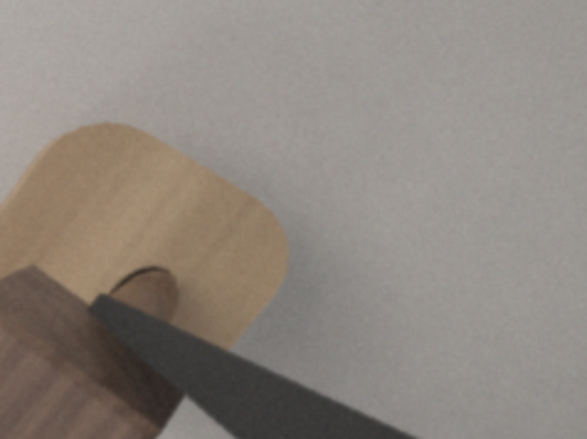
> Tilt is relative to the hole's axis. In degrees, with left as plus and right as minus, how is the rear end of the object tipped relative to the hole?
+16°
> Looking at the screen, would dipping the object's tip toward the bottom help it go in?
Yes
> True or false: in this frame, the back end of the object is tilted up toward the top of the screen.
False
